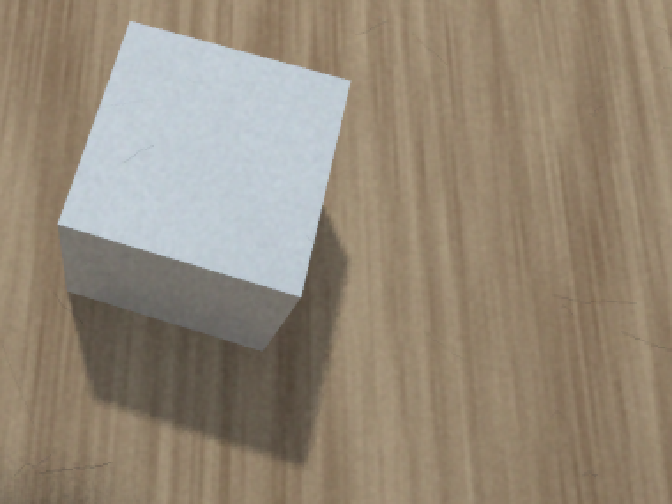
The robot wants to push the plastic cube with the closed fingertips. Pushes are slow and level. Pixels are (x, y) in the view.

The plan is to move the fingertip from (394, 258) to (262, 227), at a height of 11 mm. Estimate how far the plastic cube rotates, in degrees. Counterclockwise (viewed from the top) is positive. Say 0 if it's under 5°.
0
